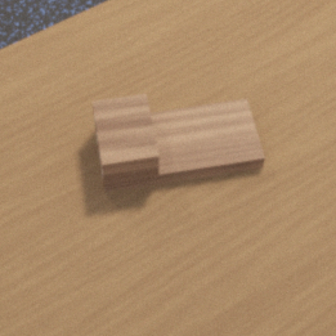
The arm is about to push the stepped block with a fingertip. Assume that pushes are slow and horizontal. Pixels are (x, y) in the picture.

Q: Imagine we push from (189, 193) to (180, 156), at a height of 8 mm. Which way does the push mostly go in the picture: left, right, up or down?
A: up

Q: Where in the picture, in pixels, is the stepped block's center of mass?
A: (158, 141)

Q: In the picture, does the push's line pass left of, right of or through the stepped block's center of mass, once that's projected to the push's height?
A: Right of it

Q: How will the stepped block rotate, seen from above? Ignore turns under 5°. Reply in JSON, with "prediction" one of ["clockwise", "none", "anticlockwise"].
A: {"prediction": "anticlockwise"}
